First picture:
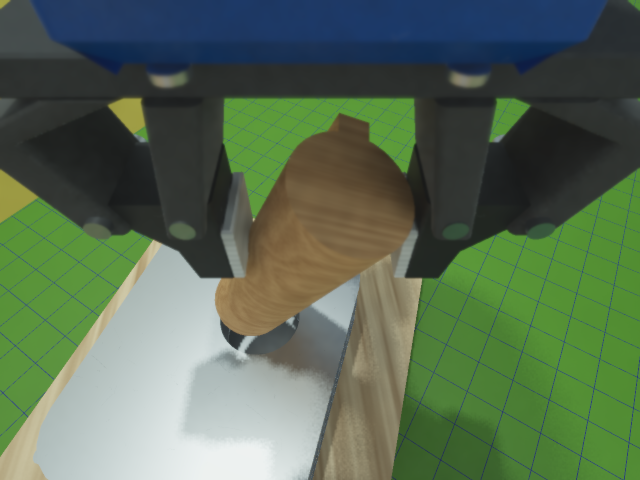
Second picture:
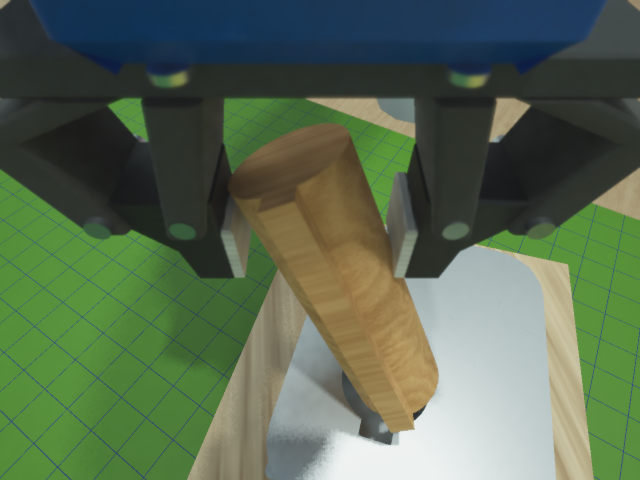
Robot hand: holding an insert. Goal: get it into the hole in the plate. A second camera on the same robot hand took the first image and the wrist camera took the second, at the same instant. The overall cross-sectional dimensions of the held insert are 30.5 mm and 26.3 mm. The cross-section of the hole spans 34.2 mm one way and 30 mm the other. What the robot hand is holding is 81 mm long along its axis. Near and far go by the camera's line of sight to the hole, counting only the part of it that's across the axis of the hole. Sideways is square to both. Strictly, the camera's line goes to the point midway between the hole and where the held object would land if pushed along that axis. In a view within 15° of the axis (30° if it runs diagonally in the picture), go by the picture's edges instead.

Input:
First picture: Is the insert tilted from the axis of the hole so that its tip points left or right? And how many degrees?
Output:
left, 16°
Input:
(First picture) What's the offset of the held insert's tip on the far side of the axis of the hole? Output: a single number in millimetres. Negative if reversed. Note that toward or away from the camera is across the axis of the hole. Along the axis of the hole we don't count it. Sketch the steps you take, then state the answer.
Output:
The first picture: tip at (252, 299), hole at (260, 316)
The second picture: tip at (396, 376), hole at (385, 380)
Let g be the gap along the axis, d the offset away from the first picture's camera, and s the offset to the right in the first picture
s ≈ -1.2 mm
In the first picture it looks 6.7 mm out along the axis: 0.47 g + 0.88 d + 0.01 s = 6.7
In the second picture it looks 2.7 mm out along the axis: 0.34 g - 0.65 d - 0.68 s = 2.7
Solving: g = 10.0 mm, d = 2.3 mm
=> 2.3
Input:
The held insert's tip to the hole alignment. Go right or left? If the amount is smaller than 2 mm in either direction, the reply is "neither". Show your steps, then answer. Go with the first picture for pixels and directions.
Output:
Tip at (252, 299), hole at (260, 316)
Gap along the axis ≈ 10.0 mm
Pushed straight in, it lands at (255, 312)
Its miss has a component of 3.2 px left
Scale that way ≈ 2.69 px/mm
Offset = 3.2 / 2.69 = 1.2 mm
=> neither
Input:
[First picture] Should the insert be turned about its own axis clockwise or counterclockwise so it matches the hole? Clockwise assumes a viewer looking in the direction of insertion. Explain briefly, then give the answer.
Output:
Across its tip, its midline runs from (215, 293) to (286, 304)
Matched to the hole, that would run from (218, 283) to (284, 313)
So it's rolled about 16° counterclockwise
=> clockwise
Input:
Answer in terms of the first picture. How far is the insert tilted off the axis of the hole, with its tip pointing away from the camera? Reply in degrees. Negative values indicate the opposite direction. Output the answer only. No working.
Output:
21
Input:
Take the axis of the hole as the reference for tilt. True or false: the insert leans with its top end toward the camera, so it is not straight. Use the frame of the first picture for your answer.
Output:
True
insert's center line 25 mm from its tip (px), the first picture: (270, 279)
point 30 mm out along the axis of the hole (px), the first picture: (248, 273)
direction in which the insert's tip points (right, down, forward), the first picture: [-0.38, 0.37, 0.85]
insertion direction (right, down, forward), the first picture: [0.00, 0.61, 0.79]
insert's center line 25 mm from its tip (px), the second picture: (372, 328)
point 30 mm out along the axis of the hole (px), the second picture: (400, 345)
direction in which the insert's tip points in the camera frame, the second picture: [0.38, 0.73, 0.57]
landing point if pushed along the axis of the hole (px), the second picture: (391, 386)
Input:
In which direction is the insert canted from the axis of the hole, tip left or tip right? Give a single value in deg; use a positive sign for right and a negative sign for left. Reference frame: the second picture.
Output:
26
